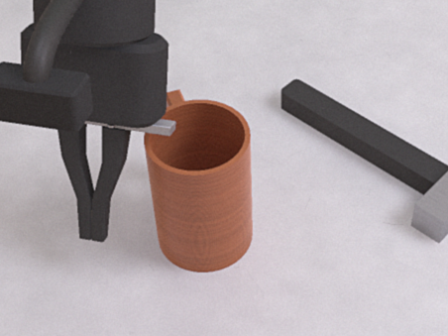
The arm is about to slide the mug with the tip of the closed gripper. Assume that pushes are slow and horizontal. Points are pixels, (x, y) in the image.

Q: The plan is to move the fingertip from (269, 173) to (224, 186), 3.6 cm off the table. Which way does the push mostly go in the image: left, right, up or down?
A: left

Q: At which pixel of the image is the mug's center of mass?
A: (199, 186)

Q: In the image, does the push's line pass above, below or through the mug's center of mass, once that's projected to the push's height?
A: Through it

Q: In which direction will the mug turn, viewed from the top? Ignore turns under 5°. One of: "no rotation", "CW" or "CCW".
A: no rotation
